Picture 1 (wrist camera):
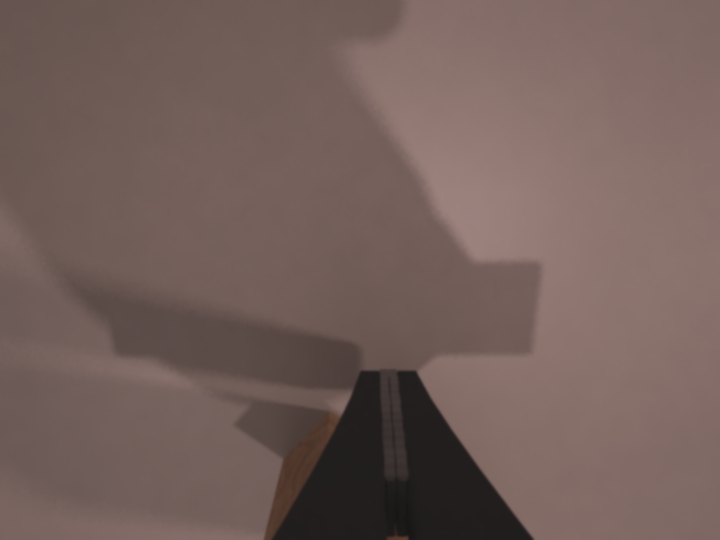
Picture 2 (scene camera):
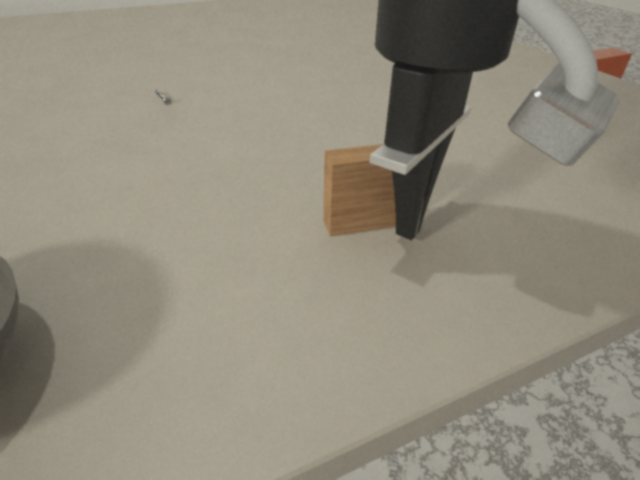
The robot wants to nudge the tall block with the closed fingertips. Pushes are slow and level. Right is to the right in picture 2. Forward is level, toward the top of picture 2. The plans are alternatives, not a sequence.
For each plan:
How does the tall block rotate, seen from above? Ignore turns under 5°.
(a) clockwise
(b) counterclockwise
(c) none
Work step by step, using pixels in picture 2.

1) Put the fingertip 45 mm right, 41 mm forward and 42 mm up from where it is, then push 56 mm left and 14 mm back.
Center of mass: (365, 190)
Path: (466, 157) to (394, 166)
The line of the push goes through the center of mass.
That leaves almost no lever to turn it.
Answer: c

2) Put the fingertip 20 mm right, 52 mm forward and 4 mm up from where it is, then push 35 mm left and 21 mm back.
Center of mass: (365, 190)
Path: (422, 191) to (382, 205)
The line of the push goes through the center of mass.
That leaves almost no lever to turn it.
Answer: c
